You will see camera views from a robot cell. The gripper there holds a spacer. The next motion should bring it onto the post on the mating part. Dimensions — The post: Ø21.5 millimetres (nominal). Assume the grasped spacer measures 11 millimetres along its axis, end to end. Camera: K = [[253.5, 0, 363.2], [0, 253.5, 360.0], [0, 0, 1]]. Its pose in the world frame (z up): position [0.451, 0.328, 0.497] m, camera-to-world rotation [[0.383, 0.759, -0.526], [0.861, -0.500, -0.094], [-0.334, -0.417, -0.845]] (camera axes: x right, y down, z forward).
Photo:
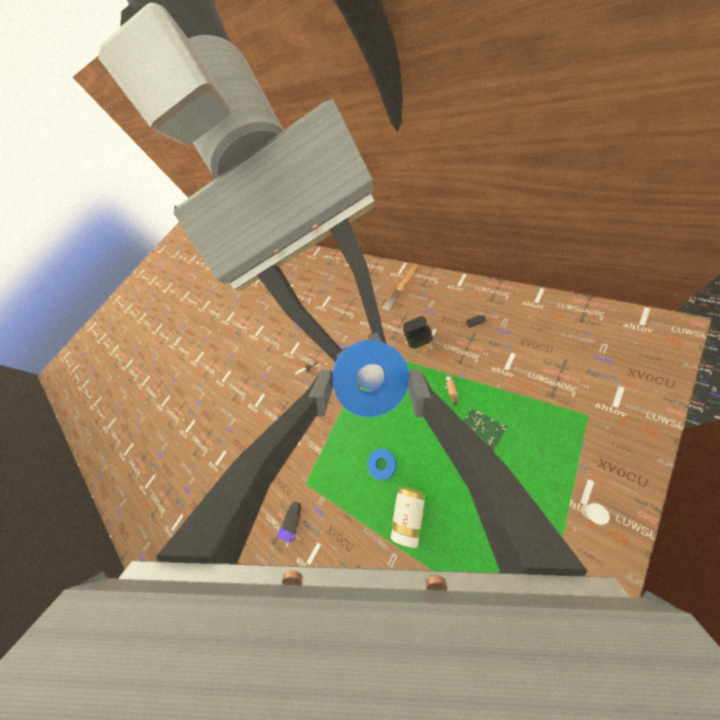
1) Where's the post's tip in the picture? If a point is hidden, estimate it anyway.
(370,376)
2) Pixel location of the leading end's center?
(369,376)
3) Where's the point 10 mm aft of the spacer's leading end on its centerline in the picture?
(371,380)
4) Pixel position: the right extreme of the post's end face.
(384,376)
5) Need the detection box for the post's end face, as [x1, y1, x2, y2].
[356, 362, 384, 389]
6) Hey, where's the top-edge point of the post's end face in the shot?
(370,362)
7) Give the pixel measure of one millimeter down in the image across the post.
1.3
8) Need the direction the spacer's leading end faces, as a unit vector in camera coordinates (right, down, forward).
[-0.17, -0.18, 0.97]
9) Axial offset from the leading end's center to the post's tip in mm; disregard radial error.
Unclear from nearly end-on: probably 0 to 11 mm. A side view would help.
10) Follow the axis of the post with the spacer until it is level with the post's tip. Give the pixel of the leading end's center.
(369,374)
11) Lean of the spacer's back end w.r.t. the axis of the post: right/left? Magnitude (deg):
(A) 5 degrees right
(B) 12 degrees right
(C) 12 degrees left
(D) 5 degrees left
B
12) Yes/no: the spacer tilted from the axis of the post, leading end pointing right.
no
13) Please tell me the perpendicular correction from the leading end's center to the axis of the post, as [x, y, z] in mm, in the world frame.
[1.4, 0.1, -1.2]
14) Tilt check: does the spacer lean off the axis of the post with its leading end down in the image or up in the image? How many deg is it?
down, 1 degree
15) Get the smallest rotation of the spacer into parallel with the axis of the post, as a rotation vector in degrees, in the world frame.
[8, -5, -7]
